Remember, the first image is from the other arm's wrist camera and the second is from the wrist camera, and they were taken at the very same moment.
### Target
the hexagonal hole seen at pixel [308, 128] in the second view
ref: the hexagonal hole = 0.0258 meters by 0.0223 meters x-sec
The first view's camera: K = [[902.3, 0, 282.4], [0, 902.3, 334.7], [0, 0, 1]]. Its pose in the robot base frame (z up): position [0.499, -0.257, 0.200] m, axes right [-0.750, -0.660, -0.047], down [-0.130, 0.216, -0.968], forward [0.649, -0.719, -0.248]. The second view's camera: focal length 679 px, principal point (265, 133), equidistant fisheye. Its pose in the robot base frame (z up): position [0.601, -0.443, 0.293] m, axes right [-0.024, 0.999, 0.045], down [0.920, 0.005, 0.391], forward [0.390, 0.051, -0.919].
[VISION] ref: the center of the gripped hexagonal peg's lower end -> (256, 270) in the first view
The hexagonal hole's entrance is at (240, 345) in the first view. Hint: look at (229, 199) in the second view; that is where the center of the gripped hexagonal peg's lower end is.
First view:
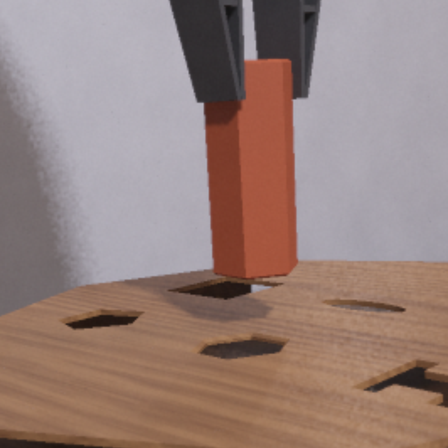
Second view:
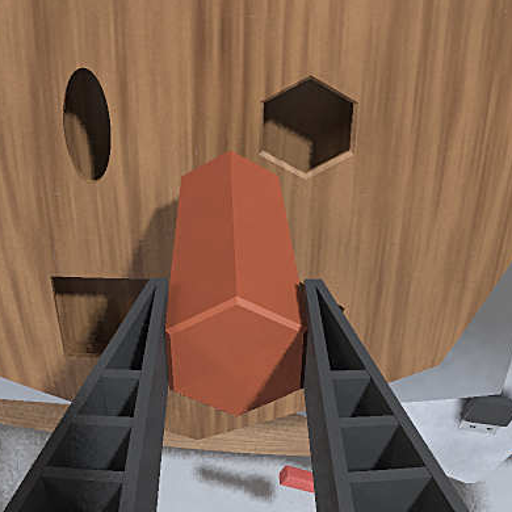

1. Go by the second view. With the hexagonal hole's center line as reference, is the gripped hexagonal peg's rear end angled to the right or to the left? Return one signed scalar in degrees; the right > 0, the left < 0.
1.3
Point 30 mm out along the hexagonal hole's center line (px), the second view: (322, 184)
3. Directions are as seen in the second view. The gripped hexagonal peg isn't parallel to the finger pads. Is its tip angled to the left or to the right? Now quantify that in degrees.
Left, 1.6°
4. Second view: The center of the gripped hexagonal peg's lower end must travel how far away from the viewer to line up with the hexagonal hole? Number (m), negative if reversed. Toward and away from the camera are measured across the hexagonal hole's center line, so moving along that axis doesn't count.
-0.008
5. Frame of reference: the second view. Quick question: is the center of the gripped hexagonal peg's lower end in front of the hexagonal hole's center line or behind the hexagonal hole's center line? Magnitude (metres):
Behind, 0.008 m
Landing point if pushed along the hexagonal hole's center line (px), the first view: (259, 325)
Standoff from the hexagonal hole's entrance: 0.016 m
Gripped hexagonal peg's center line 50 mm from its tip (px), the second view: (235, 333)
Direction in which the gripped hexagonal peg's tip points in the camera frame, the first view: [0.04, 0.96, 0.28]
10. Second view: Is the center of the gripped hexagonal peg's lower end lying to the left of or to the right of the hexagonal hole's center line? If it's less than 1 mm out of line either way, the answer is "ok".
Left
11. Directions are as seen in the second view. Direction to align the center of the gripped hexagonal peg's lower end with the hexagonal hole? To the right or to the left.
Right
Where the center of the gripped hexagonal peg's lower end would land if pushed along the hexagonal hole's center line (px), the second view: (230, 168)
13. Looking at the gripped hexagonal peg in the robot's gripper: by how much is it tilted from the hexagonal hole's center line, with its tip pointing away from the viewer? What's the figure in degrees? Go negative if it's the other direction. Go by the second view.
1.6
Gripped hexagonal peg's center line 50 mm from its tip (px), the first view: (248, 91)
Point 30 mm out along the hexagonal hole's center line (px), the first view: (234, 234)
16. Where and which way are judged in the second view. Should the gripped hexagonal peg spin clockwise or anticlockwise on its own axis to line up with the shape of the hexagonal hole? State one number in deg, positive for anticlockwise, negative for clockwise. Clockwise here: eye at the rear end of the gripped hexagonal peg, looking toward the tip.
0.0
